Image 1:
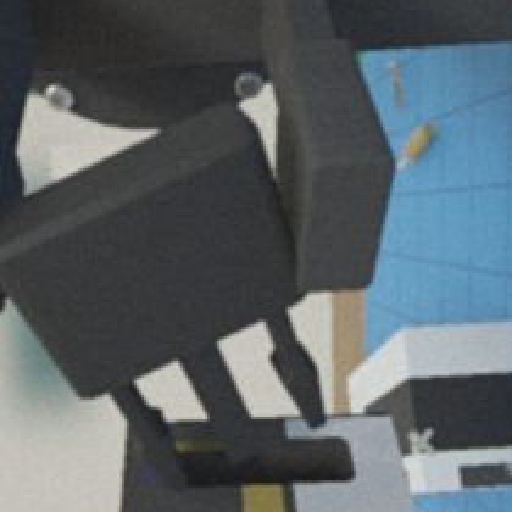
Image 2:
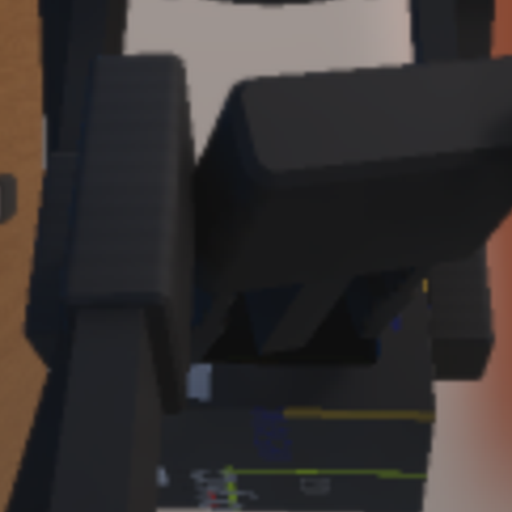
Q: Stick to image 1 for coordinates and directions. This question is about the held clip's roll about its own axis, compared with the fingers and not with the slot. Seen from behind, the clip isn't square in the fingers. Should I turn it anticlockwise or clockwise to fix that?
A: clockwise
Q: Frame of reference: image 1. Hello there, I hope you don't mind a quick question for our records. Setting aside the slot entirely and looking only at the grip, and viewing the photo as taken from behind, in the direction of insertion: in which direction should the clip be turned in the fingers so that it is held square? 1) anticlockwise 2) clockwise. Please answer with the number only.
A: 2
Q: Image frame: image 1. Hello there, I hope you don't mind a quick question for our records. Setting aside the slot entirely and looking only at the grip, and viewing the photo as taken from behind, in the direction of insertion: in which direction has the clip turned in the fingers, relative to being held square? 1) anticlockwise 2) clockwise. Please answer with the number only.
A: 1
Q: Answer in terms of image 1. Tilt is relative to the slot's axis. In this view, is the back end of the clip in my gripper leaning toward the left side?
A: Yes
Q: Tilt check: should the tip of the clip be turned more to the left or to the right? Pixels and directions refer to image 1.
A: left
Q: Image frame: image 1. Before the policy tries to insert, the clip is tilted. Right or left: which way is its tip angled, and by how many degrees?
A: Right, 17 degrees
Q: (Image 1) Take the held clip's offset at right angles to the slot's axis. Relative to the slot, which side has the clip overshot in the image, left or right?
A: Left
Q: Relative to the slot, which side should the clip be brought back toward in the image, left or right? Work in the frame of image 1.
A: Right
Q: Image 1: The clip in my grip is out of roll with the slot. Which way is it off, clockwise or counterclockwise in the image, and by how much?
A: Counterclockwise, by 15°.
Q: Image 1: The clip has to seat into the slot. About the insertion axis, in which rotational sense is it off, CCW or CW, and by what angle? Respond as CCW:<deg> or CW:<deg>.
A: CCW:15
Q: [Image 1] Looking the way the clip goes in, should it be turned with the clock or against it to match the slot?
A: With it
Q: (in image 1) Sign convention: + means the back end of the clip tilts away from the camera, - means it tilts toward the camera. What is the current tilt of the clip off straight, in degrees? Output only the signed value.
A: -2
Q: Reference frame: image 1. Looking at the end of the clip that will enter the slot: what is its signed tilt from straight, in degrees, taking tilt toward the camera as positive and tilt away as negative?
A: -2°
